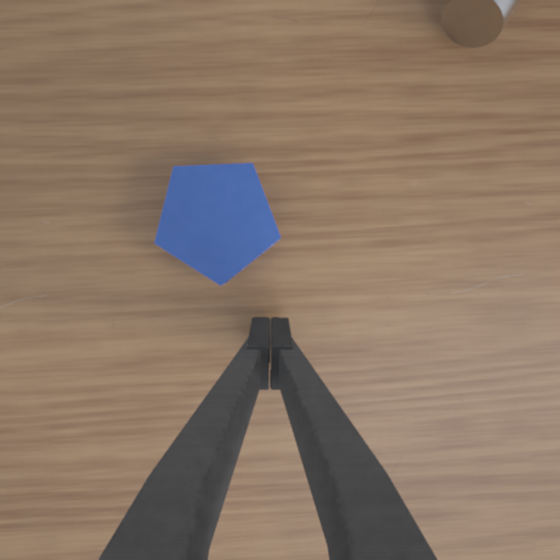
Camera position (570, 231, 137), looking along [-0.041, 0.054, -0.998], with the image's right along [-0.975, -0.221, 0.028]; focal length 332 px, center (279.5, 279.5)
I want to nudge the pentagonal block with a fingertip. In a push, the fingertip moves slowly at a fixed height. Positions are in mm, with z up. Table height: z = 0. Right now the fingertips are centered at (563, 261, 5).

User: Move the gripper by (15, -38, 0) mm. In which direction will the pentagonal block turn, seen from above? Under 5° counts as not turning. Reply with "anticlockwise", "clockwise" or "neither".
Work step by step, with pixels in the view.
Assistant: The push goes from (270, 335) to (253, 234).
In the view, it goes mostly up.
The center of mass is at (219, 221).
The push's line passes right of the center of mass.
Pushing up, right of the center of mass, turns it counterclockwise.
Answer: anticlockwise
